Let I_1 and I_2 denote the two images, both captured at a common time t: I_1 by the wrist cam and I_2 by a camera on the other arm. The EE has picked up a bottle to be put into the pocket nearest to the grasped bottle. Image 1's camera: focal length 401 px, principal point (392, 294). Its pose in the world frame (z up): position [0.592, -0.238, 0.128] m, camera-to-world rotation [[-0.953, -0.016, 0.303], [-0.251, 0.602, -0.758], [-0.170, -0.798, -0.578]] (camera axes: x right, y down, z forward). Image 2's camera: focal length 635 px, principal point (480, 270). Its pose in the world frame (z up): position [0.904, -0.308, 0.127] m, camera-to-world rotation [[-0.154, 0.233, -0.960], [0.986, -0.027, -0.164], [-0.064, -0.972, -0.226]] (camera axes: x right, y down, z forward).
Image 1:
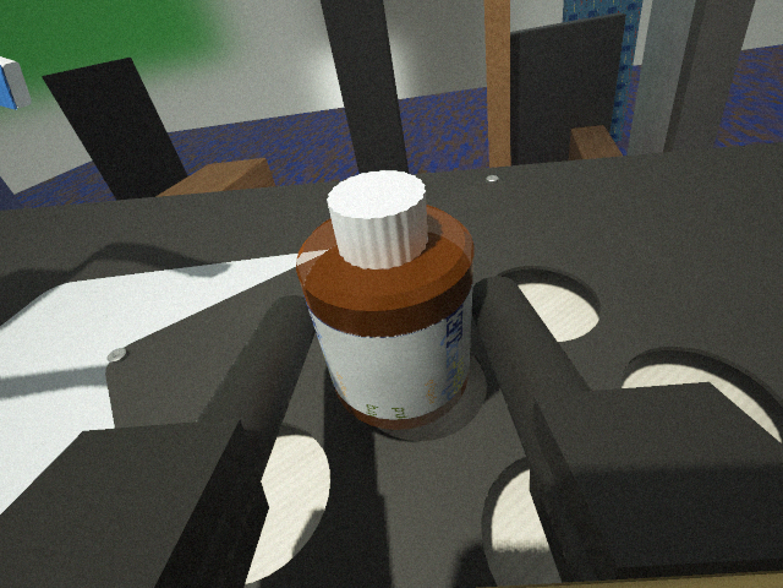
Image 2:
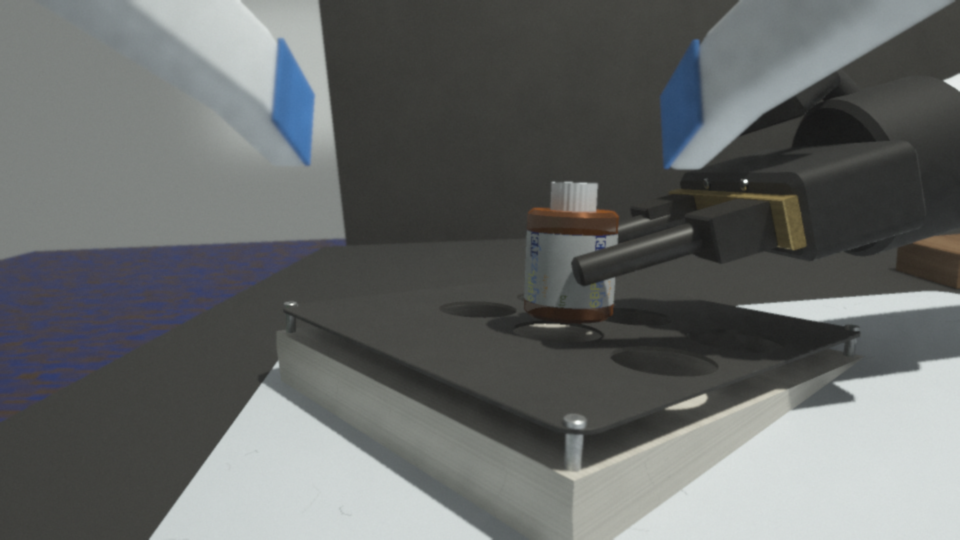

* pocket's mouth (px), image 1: (420, 380)
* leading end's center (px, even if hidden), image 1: (401, 372)
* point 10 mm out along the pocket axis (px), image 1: (418, 360)
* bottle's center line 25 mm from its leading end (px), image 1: (392, 313)
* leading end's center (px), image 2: (567, 314)
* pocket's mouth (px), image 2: (557, 330)
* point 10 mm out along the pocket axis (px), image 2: (558, 309)
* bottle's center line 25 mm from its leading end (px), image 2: (570, 260)
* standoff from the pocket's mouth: 9.0 mm
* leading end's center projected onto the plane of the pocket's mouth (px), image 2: (566, 333)
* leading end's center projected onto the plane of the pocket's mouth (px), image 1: (403, 389)

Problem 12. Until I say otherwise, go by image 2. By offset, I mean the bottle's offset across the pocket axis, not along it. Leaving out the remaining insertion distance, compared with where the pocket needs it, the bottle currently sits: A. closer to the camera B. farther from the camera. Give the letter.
A

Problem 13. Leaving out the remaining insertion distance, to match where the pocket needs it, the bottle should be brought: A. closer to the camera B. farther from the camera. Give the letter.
B

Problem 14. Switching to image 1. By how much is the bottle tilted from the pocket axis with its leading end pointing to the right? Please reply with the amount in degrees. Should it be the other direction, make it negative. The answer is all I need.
0

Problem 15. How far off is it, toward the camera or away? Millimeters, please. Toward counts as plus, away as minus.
+2.9 mm
